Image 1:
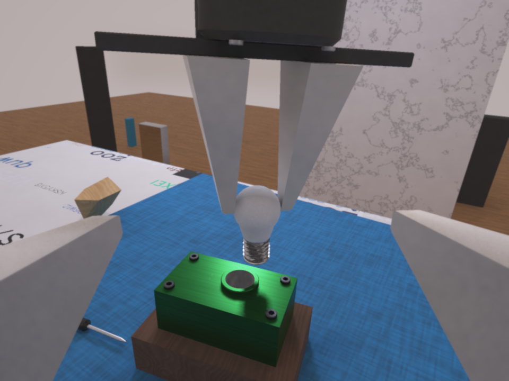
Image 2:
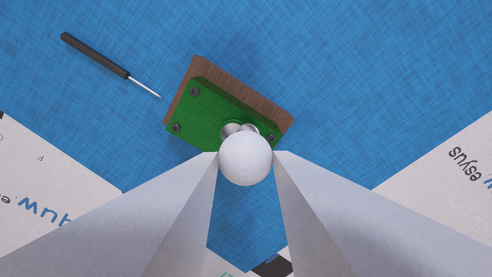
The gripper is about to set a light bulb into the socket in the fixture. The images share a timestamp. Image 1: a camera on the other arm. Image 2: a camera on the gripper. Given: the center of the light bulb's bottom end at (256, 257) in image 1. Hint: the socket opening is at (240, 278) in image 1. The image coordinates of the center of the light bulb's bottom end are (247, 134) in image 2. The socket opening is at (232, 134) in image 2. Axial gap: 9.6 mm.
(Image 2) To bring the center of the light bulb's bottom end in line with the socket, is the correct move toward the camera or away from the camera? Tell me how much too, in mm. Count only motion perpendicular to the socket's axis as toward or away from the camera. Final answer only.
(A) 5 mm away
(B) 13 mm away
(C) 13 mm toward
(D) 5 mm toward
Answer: A
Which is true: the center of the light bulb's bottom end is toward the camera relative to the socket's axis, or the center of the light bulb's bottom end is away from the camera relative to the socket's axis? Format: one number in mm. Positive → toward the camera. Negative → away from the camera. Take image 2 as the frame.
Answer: +5
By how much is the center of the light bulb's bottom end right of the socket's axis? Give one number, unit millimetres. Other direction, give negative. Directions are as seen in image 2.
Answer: +9
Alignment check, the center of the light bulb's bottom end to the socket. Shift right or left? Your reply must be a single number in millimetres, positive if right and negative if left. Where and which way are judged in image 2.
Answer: -9
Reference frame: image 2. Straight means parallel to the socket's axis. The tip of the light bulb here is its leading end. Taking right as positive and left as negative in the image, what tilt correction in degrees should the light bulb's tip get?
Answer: -2°
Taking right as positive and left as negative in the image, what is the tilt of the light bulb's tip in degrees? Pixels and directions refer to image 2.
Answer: 2°
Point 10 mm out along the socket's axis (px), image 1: (240, 263)
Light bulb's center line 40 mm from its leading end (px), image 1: (257, 188)
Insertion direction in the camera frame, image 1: [-0.04, 0.91, 0.42]
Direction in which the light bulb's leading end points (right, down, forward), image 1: [-0.01, 0.91, 0.42]
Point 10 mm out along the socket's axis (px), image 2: (231, 140)
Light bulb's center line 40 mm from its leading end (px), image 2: (244, 171)
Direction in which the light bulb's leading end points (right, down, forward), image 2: [0.06, -0.38, 0.92]
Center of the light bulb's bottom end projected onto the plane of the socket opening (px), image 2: (247, 129)
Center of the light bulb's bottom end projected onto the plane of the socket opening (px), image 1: (255, 272)
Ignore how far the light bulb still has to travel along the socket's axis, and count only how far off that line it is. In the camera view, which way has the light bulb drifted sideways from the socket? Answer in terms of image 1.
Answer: To the right
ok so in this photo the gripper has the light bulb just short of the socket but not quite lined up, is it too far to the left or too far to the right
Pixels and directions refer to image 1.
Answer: too far to the right
